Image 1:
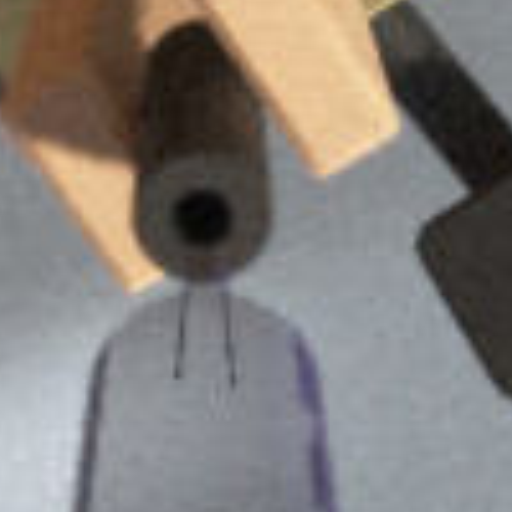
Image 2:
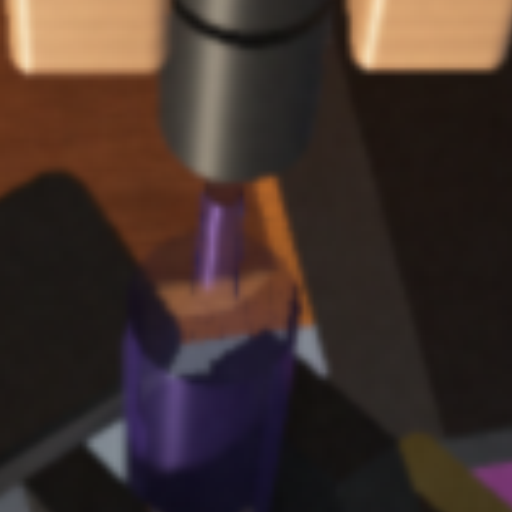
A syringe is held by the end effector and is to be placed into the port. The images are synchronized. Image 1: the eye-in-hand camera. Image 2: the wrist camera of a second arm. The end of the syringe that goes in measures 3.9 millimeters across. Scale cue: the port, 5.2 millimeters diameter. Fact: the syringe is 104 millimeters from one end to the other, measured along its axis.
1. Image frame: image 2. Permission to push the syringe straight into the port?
Yes. It's lined up and straight, so guide it straight in.
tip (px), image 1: (204, 270)
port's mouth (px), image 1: (202, 218)
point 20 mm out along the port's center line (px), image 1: (201, 332)
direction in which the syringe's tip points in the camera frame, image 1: [0.00, -0.19, 0.98]
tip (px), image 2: (224, 189)
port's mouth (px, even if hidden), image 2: (236, 116)
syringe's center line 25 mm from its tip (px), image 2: (211, 334)
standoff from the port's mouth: 10.9 mm
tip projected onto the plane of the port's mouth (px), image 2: (230, 114)
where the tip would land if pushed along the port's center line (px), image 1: (204, 213)
